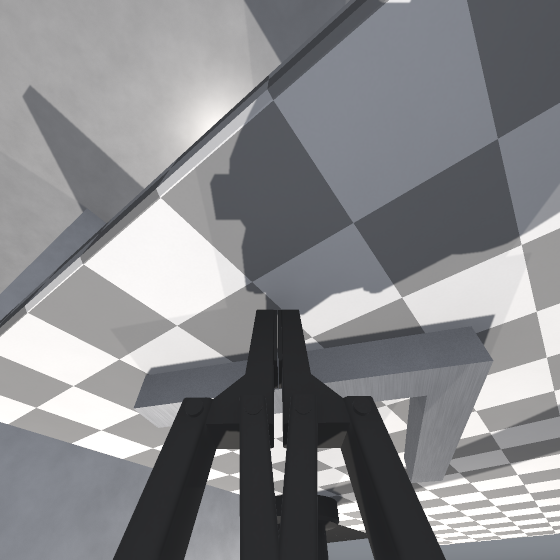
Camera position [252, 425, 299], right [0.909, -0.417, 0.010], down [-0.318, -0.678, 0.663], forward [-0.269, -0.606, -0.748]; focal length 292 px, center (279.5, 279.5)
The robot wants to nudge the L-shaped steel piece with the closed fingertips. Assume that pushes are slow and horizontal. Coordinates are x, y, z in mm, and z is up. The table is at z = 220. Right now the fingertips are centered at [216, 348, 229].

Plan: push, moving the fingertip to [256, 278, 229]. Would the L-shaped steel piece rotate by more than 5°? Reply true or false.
true
